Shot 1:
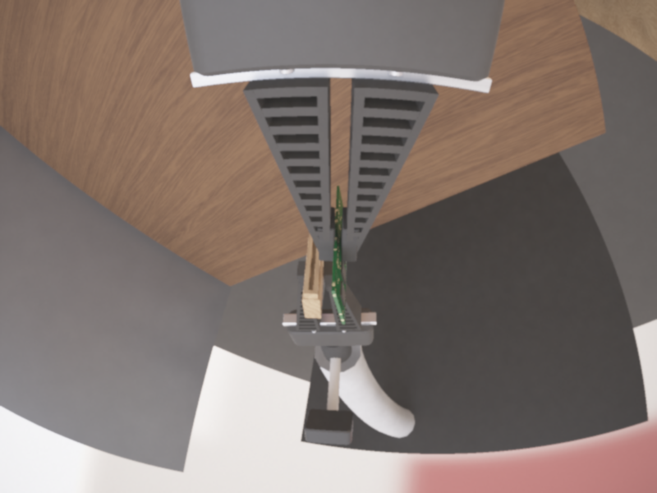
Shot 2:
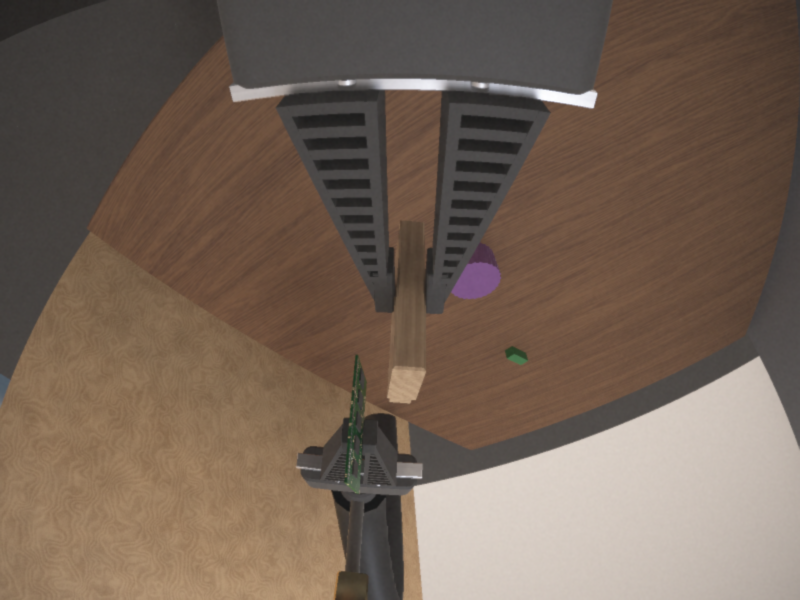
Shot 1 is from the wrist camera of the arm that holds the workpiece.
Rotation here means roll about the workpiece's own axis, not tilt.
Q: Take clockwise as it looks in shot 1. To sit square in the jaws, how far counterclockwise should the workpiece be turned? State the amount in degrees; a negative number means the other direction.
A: 1
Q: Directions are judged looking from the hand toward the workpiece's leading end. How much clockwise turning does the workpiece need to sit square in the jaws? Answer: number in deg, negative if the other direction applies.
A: -1
